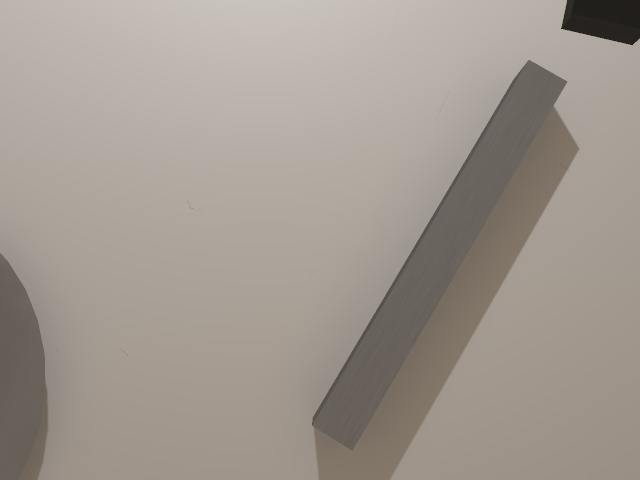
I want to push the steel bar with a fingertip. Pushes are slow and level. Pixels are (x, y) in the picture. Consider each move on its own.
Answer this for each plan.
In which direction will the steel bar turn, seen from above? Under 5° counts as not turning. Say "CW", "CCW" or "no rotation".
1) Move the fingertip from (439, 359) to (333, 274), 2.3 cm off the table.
CW
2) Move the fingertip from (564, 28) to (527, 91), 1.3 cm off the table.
no rotation
